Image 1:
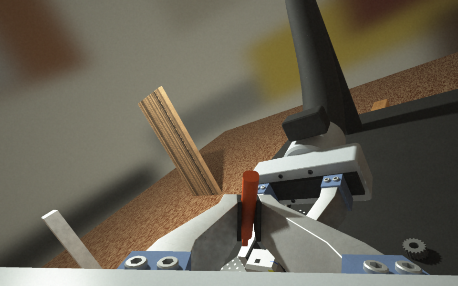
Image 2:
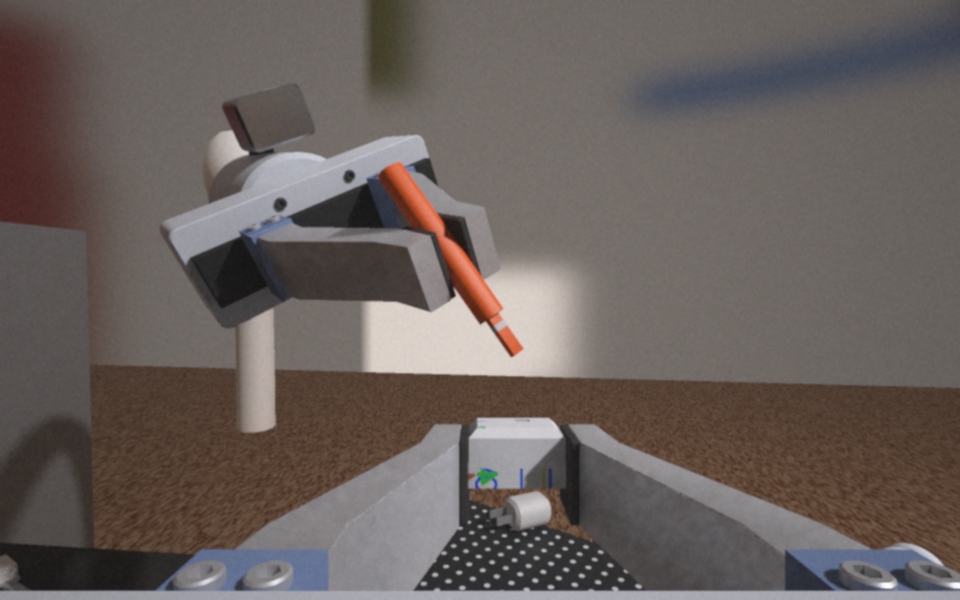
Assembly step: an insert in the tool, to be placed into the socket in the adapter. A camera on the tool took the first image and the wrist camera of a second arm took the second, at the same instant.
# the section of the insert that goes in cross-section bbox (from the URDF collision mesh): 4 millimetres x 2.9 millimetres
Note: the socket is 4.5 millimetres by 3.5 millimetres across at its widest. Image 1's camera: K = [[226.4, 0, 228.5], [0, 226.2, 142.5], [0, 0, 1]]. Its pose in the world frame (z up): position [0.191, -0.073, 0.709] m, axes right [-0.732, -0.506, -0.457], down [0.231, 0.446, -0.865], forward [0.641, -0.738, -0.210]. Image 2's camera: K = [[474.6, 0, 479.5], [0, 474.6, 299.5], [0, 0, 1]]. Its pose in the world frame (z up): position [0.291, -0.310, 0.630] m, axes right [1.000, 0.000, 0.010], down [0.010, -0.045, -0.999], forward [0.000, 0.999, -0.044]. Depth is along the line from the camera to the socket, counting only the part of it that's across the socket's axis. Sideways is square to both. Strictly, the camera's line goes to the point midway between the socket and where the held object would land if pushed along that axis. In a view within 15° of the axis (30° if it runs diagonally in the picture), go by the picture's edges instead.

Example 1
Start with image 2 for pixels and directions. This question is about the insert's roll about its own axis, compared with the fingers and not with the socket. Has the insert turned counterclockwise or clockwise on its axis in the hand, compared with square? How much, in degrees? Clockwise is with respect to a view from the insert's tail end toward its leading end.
Unclear from this view: somewhere between 10 degrees clockwise and 27 degrees counterclockwise. A closer look or another angle would help.
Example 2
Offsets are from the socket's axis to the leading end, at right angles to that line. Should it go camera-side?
Yes.
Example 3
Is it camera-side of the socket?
No.
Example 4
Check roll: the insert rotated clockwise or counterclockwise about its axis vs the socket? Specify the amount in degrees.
Can't tell exactly from this view: somewhere between 1 degree clockwise and 36 degrees counterclockwise. I'd look again from closer, or from another side.
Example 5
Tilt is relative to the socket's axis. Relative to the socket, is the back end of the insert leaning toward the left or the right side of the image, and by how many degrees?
Toward the left side, 35 degrees
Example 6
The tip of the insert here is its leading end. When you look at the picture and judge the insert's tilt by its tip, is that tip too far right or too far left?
The tip is too far right.
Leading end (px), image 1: (244, 244)
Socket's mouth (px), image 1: (257, 261)
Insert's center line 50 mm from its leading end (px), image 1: (248, 200)
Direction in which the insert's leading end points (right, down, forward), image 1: [0.00, 0.78, 0.62]
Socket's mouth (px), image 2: (522, 420)
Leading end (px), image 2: (517, 353)
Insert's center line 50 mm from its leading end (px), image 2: (425, 222)
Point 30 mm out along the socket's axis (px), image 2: (521, 320)
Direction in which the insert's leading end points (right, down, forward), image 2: [0.57, 0.82, -0.07]
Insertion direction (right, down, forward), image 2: [0.00, 1.00, -0.04]
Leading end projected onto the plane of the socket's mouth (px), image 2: (517, 419)
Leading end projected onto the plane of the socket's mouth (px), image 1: (257, 263)
